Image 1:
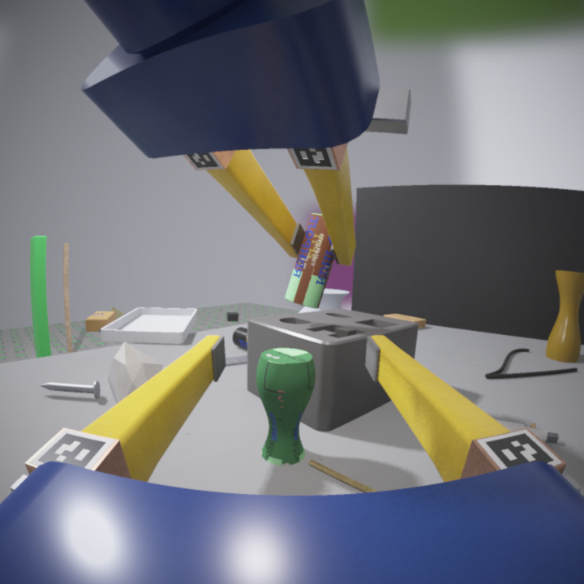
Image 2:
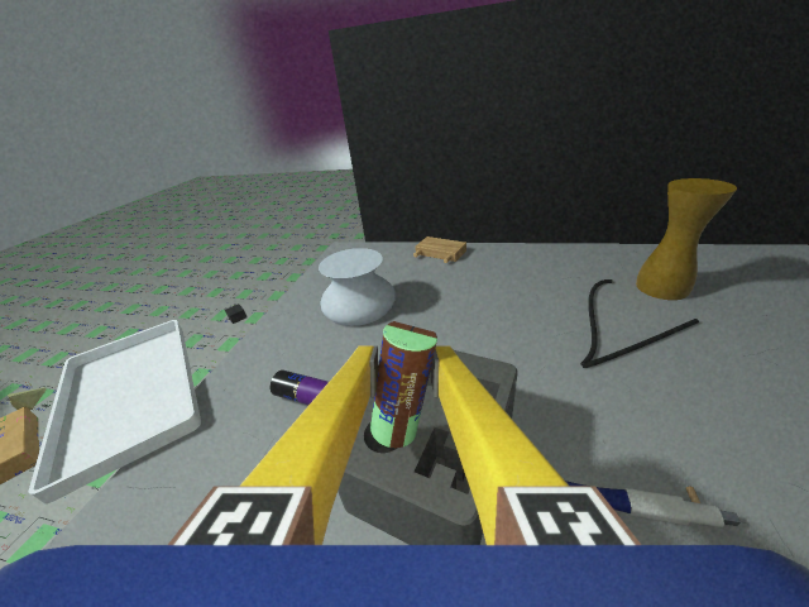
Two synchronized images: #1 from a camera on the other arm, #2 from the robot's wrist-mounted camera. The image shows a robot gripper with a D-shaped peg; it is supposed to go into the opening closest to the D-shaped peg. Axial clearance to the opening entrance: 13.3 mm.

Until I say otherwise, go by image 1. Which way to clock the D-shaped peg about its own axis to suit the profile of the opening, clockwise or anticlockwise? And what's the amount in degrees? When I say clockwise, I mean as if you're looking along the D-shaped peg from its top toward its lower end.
clockwise, 10°

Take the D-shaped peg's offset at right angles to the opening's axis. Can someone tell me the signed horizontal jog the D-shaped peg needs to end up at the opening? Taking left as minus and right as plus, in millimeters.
-3.1 mm

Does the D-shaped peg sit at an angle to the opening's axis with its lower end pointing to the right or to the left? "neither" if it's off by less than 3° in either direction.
left

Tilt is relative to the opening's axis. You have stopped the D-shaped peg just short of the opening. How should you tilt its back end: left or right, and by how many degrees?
Left, 15°

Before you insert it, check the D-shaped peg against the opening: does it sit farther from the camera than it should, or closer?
Closer

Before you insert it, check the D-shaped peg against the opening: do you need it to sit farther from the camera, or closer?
Farther
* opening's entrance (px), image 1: (296, 320)
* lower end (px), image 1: (301, 303)
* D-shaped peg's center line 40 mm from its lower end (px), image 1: (320, 243)
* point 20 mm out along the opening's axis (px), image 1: (297, 291)
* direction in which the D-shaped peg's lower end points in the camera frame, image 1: [-0.30, 0.95, 0.10]
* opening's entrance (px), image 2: (385, 433)
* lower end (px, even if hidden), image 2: (393, 428)
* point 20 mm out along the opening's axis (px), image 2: (379, 408)
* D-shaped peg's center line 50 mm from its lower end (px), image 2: (408, 346)
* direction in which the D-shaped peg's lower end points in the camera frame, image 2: [-0.14, 0.87, 0.47]
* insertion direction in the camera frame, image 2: [0.10, 0.82, 0.56]
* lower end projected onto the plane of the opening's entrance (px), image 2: (396, 444)
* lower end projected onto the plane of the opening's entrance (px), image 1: (300, 323)

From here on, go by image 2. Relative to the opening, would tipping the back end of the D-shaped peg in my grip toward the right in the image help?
No

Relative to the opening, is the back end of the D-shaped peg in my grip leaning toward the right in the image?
Yes
